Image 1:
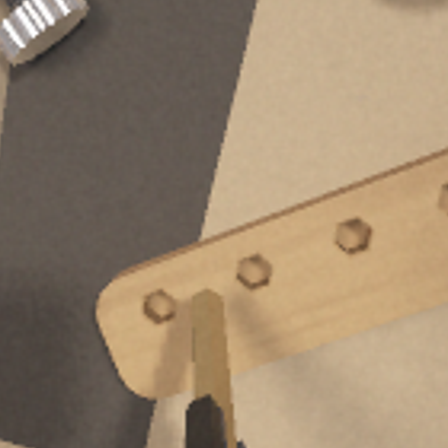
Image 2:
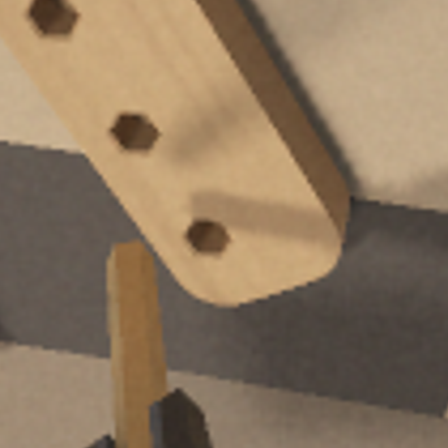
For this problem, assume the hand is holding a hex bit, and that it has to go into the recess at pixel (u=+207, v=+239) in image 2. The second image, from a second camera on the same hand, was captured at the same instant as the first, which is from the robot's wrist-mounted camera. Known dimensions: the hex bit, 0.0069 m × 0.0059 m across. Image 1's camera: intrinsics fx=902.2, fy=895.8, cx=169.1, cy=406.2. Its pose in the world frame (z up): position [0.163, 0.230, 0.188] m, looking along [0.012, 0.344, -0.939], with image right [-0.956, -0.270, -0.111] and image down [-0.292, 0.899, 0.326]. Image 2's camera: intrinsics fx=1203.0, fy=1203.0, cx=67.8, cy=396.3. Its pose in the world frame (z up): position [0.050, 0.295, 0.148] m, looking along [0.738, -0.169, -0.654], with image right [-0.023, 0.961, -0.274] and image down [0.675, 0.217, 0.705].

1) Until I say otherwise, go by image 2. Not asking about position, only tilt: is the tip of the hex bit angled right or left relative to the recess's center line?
Left
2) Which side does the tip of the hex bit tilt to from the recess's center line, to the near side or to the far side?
Far side
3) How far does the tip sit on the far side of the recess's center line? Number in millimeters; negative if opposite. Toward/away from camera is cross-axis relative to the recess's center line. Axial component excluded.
-8
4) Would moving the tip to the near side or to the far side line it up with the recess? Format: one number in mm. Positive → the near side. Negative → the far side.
-8
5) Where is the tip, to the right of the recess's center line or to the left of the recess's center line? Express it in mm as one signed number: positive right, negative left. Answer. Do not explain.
-10
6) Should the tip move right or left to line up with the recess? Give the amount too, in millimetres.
Right, 10 mm
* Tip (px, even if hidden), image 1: (206, 302)
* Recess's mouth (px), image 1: (159, 308)
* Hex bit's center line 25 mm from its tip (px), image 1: (211, 376)
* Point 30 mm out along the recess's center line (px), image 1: (139, 344)
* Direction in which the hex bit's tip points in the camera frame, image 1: [0.00, -0.60, 0.80]
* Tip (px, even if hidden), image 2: (129, 258)
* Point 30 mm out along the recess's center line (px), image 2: (166, 369)
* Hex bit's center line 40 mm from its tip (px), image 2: (143, 431)
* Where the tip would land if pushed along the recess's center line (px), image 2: (159, 181)
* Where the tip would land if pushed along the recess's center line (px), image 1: (213, 283)
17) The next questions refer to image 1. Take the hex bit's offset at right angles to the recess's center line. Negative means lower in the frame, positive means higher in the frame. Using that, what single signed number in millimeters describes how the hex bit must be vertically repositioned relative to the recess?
-6 mm
